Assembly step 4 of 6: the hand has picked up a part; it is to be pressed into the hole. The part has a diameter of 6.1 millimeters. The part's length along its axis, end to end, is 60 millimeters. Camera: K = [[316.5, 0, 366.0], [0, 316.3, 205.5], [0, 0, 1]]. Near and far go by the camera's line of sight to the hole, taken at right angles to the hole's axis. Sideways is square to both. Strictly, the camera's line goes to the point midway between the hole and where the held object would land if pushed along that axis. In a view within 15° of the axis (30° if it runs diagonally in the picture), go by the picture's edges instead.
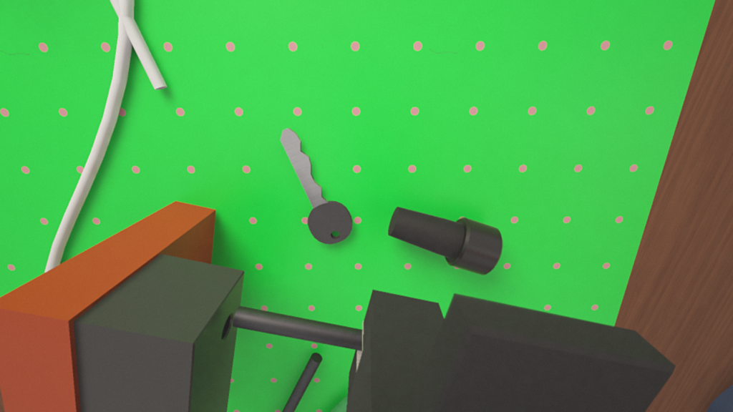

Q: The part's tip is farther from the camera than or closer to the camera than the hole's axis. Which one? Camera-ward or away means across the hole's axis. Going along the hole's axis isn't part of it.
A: closer

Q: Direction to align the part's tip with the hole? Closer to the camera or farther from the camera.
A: farther

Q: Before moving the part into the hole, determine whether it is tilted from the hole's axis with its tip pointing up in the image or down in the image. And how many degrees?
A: 0.0 deg

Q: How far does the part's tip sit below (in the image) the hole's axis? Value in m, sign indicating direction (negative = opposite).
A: -0.0035

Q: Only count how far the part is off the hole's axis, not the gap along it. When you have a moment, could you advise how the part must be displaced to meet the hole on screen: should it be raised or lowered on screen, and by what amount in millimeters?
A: Lowered, 3.5 mm

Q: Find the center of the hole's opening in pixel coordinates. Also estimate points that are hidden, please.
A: [227, 327]

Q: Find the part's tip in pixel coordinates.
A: [236, 316]

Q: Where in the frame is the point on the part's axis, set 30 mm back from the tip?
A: [335, 335]

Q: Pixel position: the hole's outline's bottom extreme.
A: [223, 340]

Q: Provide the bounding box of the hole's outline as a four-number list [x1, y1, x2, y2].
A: [222, 314, 232, 340]

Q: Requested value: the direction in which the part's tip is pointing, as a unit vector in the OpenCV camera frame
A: [-0.97, -0.22, -0.08]

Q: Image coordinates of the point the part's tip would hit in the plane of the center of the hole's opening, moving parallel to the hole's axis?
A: [226, 314]
